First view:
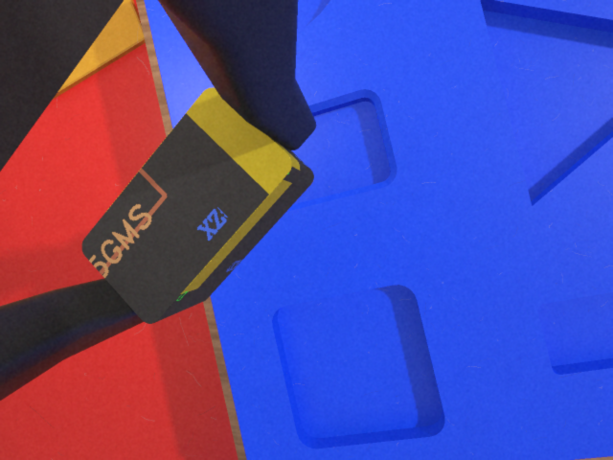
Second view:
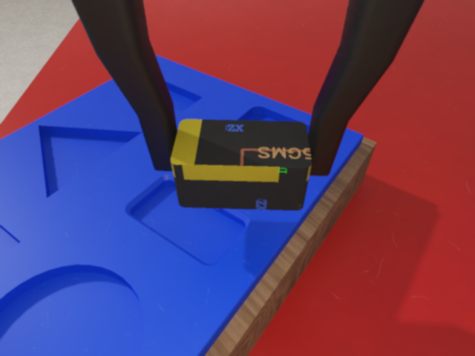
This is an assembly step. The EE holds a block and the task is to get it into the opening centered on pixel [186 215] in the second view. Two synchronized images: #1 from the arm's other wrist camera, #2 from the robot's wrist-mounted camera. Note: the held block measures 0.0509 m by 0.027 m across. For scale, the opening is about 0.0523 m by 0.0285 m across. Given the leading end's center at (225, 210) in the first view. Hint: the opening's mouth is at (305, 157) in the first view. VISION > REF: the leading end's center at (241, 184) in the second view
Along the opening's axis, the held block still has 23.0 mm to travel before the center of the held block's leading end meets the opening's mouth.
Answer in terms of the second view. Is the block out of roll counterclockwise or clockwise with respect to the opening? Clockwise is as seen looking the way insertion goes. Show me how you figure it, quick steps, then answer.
Across its leading end, its midline runs from (182, 183) to (301, 186)
Matched to the opening, that would run from (195, 161) to (293, 211)
So it's rolled about 33° counterclockwise
Answer: counterclockwise

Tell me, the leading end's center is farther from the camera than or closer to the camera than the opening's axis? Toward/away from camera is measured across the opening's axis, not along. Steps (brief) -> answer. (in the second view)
The second view: leading end at (241, 184), opening at (186, 215)
The first view: leading end at (225, 210), opening at (305, 157)
Let g be the gap along the axis, d the offset away from the second view's camera, and s the offset to the right in the second view
s ≈ 25.5 mm
In the second view it looks 8.9 mm out along the axis: 0.63 g + 0.77 d - 0.09 s = 8.9
In the first view it looks 10.3 mm out along the axis: 0.26 g - 0.96 d = 10.3
Solving: g = 23.2 mm, d = -4.4 mm
Answer: closer
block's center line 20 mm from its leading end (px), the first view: (188, 208)
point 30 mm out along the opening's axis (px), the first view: (279, 139)
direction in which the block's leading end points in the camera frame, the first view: [0.21, -0.01, 0.98]
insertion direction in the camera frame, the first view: [0.21, -0.02, 0.98]
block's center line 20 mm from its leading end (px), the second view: (241, 149)
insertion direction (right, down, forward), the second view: [0.00, 0.70, 0.71]
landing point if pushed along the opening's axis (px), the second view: (240, 218)
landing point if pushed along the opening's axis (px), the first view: (253, 211)
